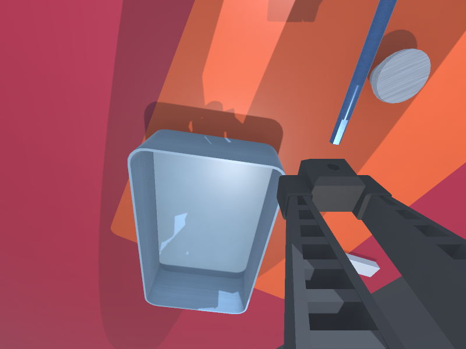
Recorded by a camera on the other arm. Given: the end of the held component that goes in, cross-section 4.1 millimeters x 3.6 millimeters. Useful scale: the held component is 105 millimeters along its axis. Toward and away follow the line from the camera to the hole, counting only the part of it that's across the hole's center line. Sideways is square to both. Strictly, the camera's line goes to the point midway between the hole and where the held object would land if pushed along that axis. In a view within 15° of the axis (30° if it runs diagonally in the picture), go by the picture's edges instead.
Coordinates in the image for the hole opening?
[333, 166]
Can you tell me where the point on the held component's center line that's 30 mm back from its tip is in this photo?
[368, 53]
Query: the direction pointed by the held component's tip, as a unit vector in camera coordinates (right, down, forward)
[-0.04, 0.80, 0.59]
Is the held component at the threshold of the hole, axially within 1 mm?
no
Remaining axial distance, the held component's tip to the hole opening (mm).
6.4 mm
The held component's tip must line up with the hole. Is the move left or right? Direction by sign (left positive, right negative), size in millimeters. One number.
-2.4
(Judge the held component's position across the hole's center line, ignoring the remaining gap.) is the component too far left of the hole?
yes
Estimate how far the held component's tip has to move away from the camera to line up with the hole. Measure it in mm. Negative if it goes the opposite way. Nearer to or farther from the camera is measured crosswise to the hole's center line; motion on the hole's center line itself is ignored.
-6.6
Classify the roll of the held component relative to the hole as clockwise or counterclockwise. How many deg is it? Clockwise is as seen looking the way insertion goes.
Can't tell exactly from this view: probably between 1 degree clockwise and 40 degrees counterclockwise. A closer look or another angle would help.
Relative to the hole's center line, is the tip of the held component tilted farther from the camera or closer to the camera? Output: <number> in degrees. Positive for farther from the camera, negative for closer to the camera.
-2
